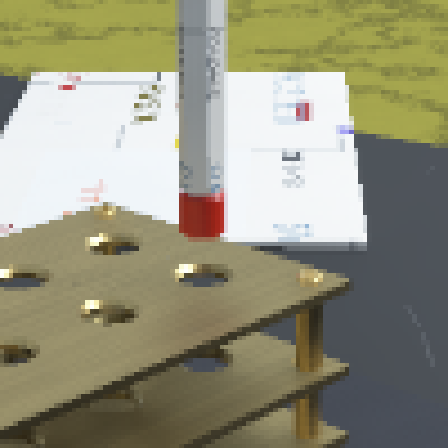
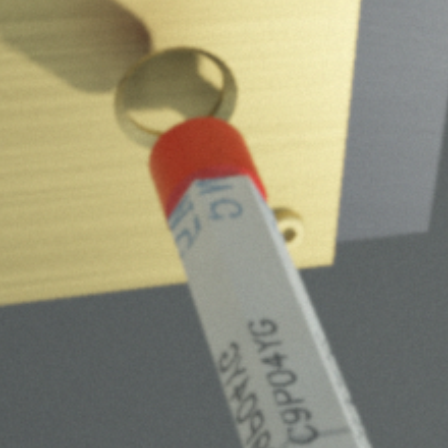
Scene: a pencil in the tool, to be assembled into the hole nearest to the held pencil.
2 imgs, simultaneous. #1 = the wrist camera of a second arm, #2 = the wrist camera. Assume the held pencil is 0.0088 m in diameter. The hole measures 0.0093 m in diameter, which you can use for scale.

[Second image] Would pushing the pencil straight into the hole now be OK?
Yes. It's lined up and straight, so guide it straight in.
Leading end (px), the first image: (203, 234)
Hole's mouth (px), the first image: (203, 274)
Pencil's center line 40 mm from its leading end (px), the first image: (201, 17)
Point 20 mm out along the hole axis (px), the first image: (202, 171)
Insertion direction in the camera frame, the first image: [0.03, 0.93, 0.36]
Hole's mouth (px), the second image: (176, 100)
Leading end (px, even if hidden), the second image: (195, 152)
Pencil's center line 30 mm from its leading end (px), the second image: (285, 389)
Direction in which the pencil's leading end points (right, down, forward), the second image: [-0.33, -0.67, 0.67]
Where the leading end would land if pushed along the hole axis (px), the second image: (176, 101)
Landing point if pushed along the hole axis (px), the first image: (203, 274)
